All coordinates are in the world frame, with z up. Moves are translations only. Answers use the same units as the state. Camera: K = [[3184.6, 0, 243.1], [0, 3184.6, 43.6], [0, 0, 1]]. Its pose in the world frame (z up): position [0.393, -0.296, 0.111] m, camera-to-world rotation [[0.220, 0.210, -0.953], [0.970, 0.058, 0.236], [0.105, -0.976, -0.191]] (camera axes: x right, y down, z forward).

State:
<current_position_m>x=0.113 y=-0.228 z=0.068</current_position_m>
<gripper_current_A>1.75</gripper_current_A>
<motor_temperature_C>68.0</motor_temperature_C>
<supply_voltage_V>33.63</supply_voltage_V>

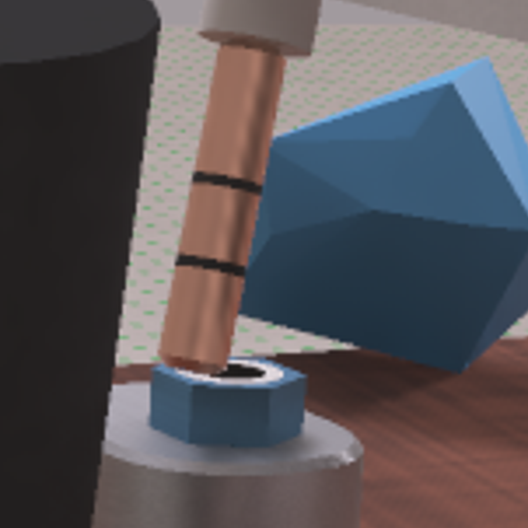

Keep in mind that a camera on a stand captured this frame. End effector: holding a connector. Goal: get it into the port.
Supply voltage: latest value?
33.63 V
